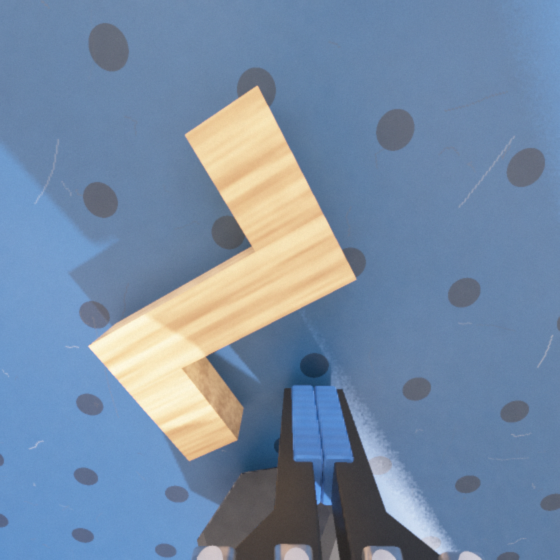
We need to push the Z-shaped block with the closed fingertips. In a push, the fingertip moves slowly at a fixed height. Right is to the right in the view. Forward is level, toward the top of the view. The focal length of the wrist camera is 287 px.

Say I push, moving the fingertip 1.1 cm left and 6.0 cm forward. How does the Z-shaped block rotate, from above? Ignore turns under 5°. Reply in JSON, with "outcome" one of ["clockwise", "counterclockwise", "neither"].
{"outcome": "counterclockwise"}
